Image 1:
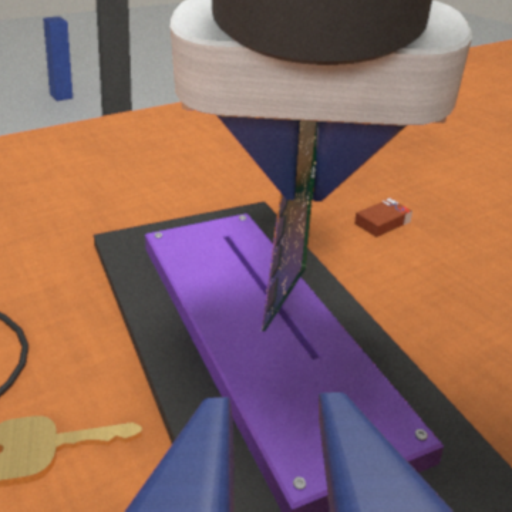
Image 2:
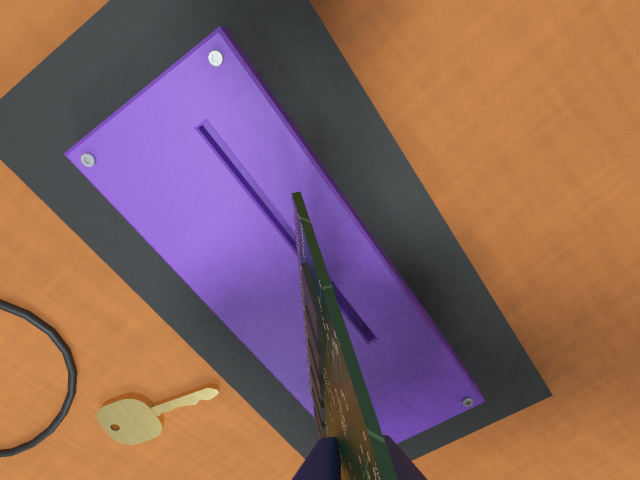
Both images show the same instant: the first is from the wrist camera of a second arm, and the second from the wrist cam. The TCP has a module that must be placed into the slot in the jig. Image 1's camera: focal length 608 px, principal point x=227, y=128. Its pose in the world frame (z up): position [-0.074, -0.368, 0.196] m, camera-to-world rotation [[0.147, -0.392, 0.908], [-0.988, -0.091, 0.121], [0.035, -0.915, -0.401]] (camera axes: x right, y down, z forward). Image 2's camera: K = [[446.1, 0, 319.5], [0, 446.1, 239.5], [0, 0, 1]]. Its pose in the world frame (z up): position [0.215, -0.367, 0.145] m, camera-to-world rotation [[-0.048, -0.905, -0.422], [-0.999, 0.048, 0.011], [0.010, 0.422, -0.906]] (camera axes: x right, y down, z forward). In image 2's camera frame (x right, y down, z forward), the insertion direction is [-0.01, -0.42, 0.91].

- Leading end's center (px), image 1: x=276, y=231
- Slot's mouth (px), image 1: x=265, y=288
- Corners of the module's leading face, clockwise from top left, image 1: x=285, y=154, x=288, y=155, x=265, y=326, x=261, y=325
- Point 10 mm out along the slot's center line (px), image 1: x=266, y=270
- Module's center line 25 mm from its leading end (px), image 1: x=292, y=200
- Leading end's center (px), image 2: x=306, y=320
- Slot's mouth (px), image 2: x=296, y=245
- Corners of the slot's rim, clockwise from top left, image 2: x=199, y=130, x=207, y=123, x=375, y=337, x=367, y=341
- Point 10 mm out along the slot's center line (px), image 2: x=295, y=259
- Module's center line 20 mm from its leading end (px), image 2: x=327, y=396
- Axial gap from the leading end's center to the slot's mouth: 34 mm
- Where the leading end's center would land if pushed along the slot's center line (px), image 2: x=308, y=258
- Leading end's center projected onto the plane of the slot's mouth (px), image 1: x=271, y=295
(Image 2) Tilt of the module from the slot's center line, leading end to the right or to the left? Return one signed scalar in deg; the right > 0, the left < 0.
-16
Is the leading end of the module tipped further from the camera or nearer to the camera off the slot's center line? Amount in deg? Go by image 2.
24° nearer
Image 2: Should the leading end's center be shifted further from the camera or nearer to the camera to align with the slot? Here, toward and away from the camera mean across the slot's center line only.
Nearer
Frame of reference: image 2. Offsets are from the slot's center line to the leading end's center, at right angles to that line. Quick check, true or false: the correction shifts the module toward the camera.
True
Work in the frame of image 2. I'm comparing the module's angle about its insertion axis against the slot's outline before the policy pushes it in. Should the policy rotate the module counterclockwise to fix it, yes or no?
Yes.
